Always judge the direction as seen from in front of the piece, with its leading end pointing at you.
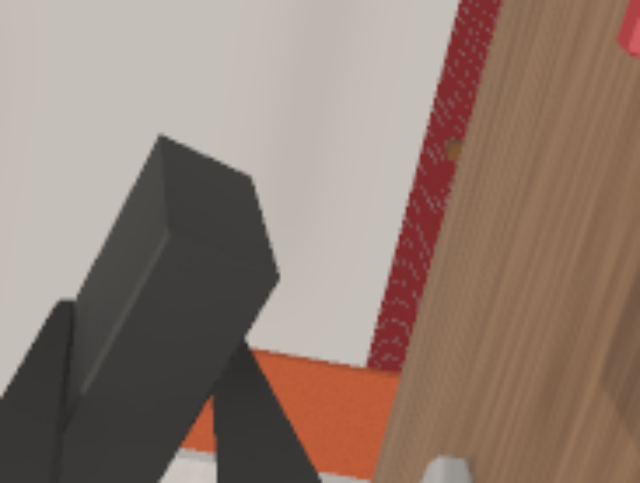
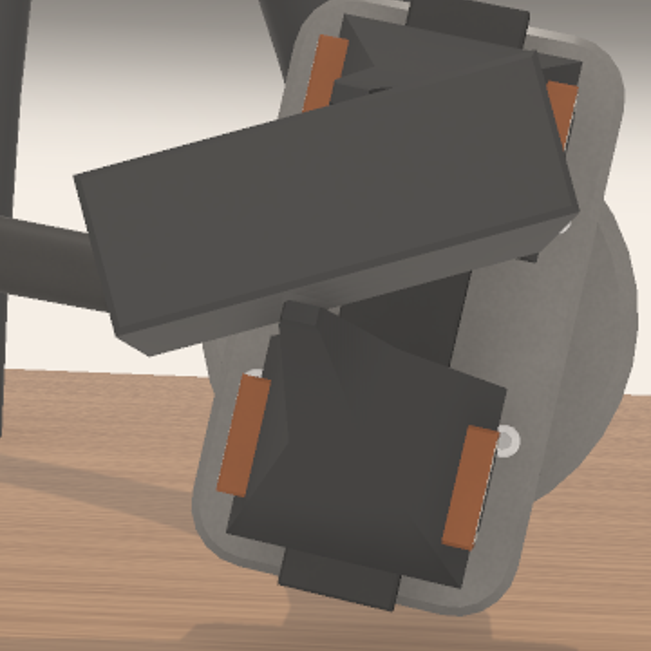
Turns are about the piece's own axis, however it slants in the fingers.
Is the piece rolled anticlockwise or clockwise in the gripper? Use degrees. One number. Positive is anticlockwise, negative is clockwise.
28

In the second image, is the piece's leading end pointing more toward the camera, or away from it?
toward
